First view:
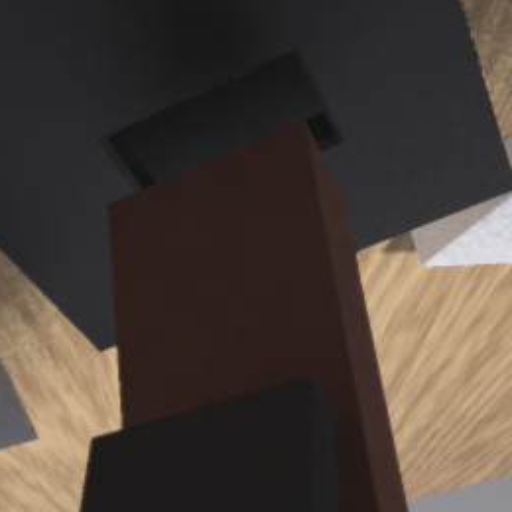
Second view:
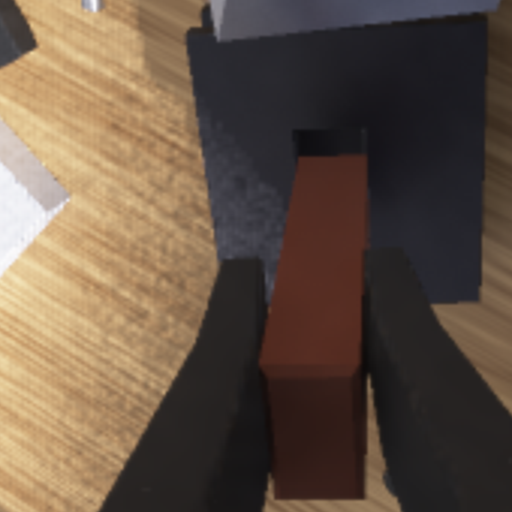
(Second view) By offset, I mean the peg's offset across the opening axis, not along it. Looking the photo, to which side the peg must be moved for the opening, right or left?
Left

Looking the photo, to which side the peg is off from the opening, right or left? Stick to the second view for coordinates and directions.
Right

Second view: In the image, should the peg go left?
Yes
